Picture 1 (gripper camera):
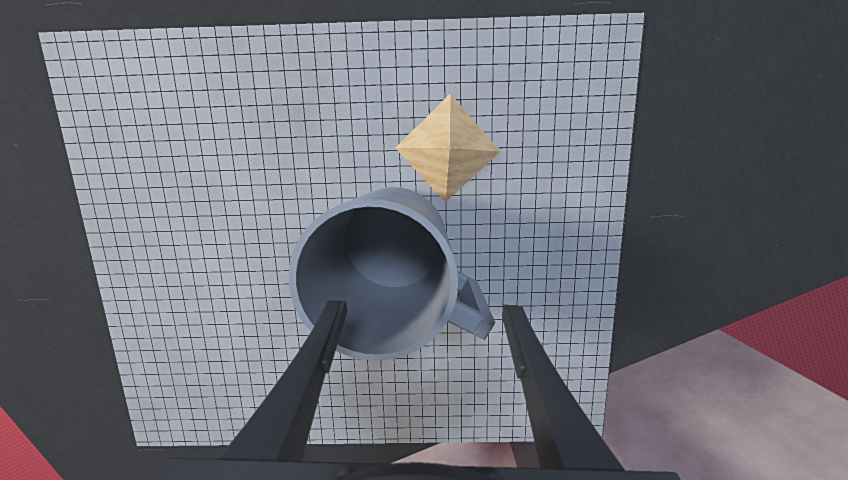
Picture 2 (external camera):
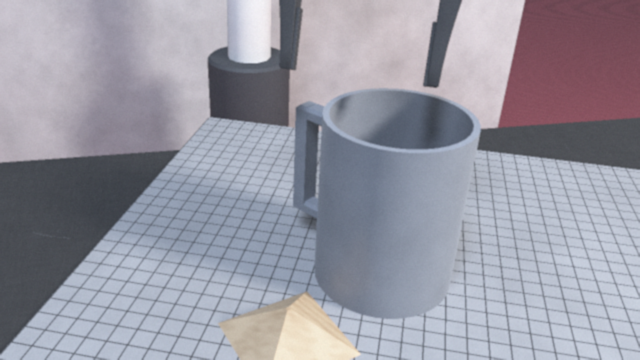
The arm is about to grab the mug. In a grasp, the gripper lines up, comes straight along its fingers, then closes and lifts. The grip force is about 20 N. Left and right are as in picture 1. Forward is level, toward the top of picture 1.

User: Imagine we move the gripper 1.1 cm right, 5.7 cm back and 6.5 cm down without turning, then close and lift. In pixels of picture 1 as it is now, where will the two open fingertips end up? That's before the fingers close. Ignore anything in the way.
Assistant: [390, 346] and [493, 349]

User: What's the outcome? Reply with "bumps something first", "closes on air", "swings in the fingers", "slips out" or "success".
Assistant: closes on air
